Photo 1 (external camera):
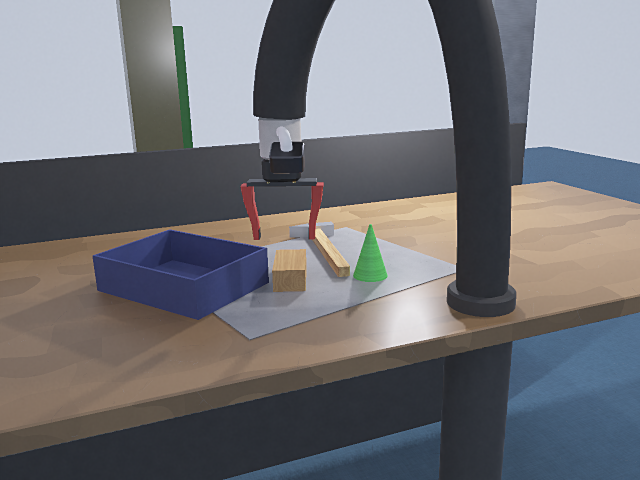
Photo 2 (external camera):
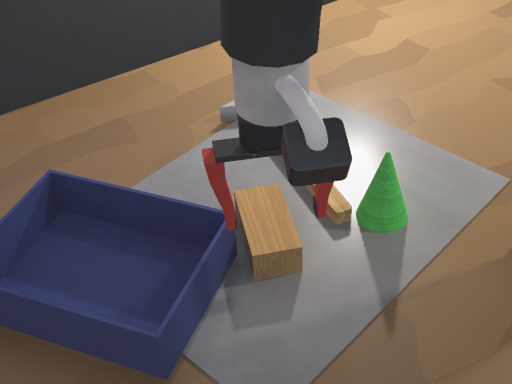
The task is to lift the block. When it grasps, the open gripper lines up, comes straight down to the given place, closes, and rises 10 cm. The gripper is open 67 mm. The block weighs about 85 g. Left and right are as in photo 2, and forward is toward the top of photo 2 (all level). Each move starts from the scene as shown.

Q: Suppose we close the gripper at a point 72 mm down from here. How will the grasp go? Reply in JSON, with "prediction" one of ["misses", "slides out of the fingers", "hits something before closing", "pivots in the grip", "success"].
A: {"prediction": "misses"}

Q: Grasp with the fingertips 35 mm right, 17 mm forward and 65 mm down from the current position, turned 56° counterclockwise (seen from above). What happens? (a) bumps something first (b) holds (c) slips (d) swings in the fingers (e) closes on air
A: e
